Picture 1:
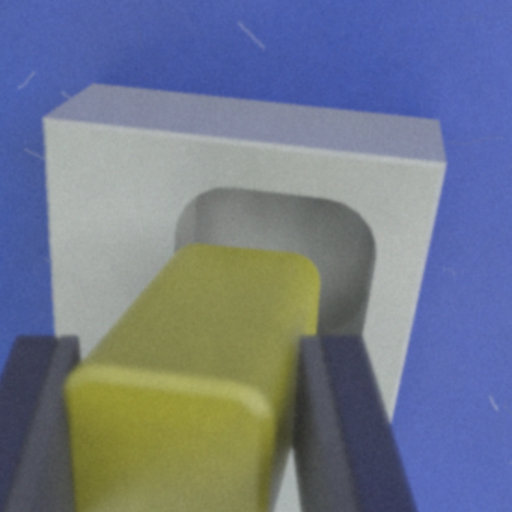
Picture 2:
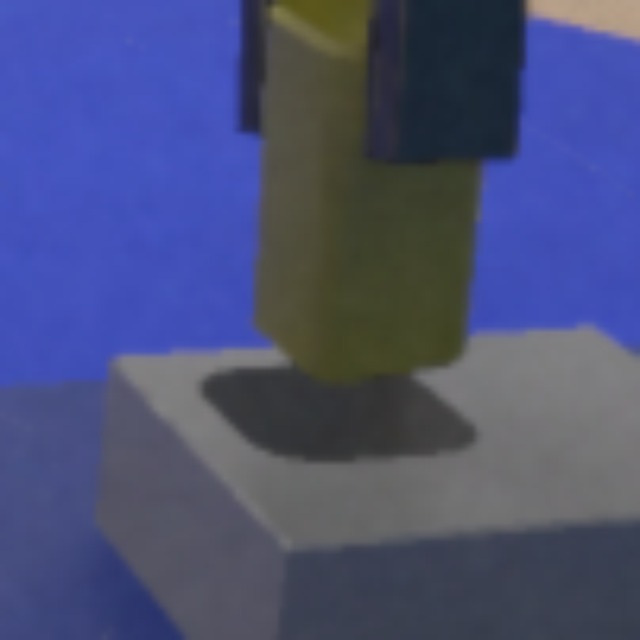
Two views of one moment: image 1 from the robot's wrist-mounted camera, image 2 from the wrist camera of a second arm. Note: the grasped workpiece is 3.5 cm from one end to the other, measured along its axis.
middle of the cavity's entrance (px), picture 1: (269, 287)
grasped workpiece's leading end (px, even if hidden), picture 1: (243, 316)
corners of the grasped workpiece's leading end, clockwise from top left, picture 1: (179, 246), (314, 259), (304, 382), (179, 367)
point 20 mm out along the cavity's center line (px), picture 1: (245, 364)
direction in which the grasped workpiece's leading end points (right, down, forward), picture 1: [0.23, -0.43, 0.87]
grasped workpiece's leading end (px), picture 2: (356, 344)
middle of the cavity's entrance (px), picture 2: (335, 409)
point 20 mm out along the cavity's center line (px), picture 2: (359, 230)
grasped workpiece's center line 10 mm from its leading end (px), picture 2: (363, 255)
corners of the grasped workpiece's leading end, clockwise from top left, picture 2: (251, 326), (389, 303), (465, 363), (322, 388)
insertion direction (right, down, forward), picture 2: [-0.05, 0.89, 0.45]
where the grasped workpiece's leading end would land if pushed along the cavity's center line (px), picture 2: (347, 417)
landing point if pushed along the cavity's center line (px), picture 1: (253, 287)

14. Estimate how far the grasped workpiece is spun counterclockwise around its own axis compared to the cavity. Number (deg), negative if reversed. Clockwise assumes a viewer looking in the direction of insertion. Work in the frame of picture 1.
3

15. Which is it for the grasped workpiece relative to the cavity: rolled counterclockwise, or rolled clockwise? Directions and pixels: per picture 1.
counterclockwise

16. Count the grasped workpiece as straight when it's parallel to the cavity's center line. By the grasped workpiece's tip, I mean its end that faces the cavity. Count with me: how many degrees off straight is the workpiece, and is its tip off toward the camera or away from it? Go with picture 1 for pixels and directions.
4 degrees, away from the camera.

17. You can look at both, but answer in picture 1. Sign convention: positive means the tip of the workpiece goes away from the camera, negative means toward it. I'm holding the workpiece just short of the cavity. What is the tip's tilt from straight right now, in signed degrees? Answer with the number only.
4

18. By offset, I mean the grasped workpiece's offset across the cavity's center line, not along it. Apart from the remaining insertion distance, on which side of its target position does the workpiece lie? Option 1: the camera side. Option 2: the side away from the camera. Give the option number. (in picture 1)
2

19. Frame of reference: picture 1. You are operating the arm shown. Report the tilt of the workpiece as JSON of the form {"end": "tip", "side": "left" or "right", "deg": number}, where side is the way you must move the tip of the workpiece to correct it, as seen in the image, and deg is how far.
{"end": "tip", "side": "left", "deg": 3}

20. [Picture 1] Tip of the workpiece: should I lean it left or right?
Left.

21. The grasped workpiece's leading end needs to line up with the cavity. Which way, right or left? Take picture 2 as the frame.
left
